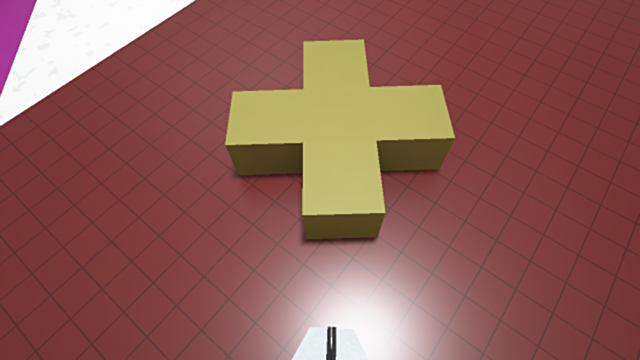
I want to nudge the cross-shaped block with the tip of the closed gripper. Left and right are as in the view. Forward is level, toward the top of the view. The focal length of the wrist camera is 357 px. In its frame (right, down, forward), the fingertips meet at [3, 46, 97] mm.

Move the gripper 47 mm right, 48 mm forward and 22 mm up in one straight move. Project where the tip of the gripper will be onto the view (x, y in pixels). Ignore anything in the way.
[494, 155]

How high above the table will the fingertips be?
35 mm

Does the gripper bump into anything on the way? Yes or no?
No
